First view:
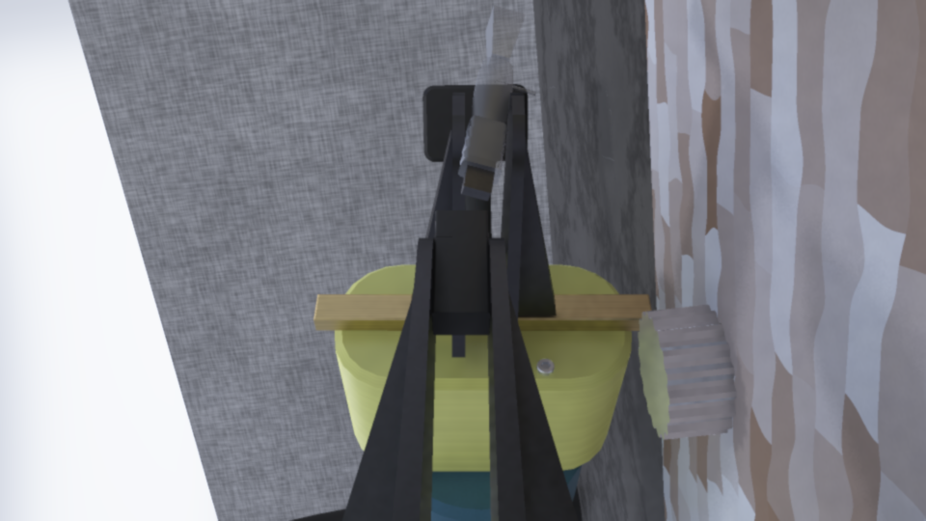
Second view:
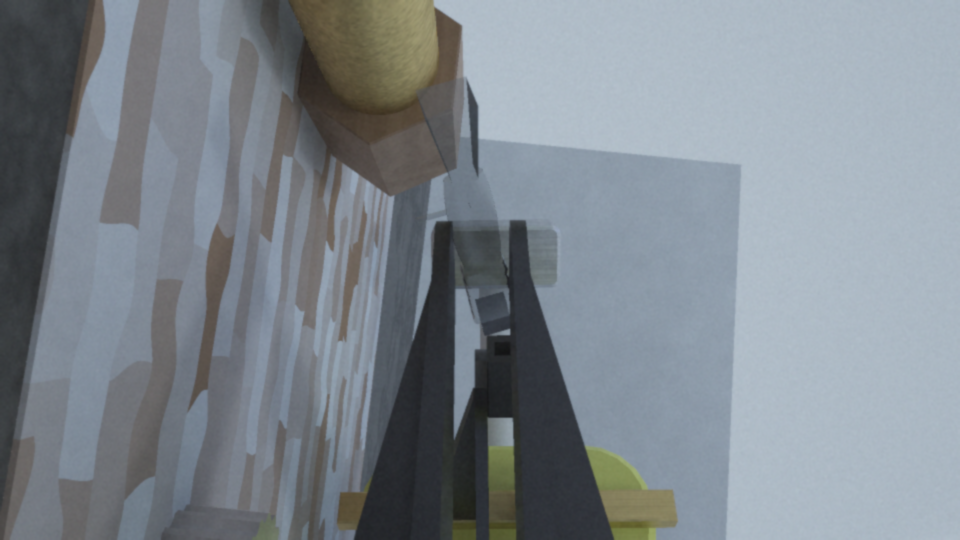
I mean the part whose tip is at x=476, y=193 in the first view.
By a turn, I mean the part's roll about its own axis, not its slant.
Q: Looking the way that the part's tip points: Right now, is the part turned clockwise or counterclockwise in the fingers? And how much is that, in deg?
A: 14° counterclockwise
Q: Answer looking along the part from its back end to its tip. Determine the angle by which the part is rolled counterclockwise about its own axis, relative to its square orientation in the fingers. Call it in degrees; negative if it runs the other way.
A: 14
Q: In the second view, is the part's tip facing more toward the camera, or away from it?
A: away
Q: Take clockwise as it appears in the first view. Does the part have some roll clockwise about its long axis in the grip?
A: yes
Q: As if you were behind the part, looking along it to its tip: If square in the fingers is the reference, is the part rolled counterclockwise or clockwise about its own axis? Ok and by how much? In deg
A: 14° counterclockwise
